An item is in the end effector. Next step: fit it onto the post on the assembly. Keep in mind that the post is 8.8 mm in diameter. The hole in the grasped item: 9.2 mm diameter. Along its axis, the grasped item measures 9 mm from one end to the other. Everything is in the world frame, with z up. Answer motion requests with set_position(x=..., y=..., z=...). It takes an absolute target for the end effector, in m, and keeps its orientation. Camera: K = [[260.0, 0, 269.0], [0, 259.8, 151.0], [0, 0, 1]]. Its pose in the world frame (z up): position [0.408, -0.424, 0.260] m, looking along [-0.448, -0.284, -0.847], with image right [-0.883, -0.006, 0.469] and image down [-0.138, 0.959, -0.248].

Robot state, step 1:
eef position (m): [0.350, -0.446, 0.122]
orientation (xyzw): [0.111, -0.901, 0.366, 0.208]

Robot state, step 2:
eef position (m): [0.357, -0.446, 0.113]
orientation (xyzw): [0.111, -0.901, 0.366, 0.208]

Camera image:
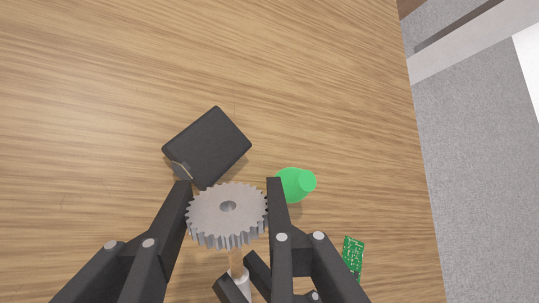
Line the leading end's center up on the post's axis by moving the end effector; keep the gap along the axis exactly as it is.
set_position(x=0.355, y=-0.450, z=0.110)

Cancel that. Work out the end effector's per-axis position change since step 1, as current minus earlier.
[0.007, 0.000, -0.009]

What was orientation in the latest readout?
[0.111, -0.901, 0.366, 0.208]
